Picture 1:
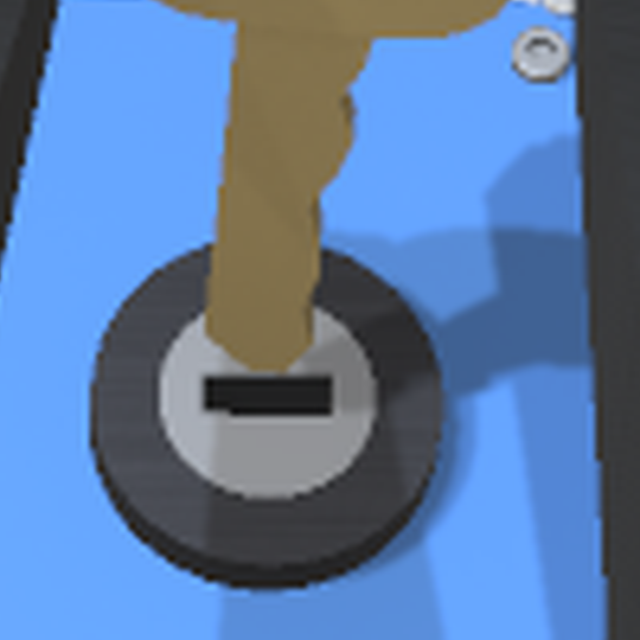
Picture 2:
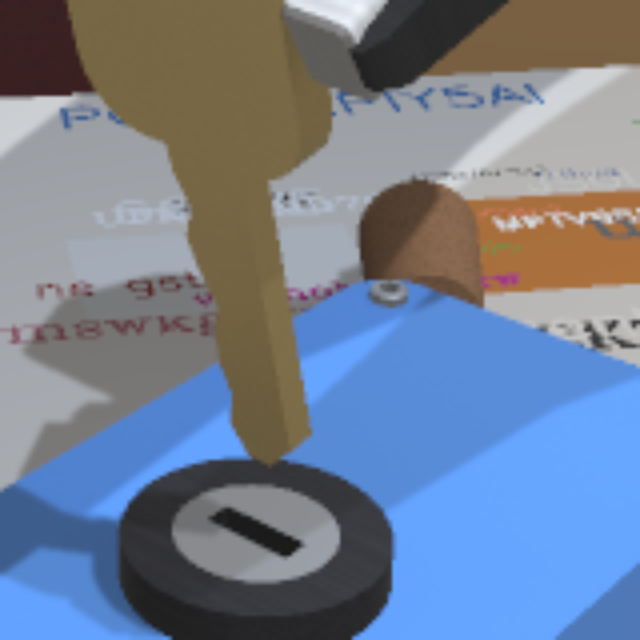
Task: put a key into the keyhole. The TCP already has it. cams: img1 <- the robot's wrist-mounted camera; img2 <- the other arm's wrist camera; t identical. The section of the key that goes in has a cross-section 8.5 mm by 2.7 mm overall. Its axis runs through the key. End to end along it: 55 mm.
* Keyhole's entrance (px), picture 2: (255, 532)
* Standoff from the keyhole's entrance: 8 mm
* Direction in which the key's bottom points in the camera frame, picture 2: [0.18, 0.84, 0.52]
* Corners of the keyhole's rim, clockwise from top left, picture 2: (206, 519), (227, 505), (306, 544), (285, 559)
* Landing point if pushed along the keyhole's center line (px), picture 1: (262, 408)
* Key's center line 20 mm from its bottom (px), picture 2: (233, 262)
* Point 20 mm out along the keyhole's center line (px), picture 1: (281, 252)

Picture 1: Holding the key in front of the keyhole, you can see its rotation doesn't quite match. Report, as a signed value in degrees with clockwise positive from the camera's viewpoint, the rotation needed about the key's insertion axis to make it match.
-5 degrees
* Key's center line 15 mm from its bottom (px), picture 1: (286, 197)

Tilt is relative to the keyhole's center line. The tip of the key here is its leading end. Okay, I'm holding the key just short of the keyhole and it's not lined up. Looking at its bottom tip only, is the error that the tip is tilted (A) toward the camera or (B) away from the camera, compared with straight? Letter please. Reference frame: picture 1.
A

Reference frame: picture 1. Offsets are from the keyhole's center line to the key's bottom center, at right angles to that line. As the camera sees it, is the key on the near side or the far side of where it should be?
the near side

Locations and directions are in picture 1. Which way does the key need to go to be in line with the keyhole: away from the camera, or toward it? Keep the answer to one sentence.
It needs to go away from the camera.
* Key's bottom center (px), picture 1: (267, 354)
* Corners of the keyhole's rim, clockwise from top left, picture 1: (202, 373), (331, 375), (332, 416), (202, 414)
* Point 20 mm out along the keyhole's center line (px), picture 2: (263, 328)
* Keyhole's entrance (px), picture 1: (267, 394)
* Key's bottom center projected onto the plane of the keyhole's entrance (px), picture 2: (266, 529)
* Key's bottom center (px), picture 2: (269, 451)
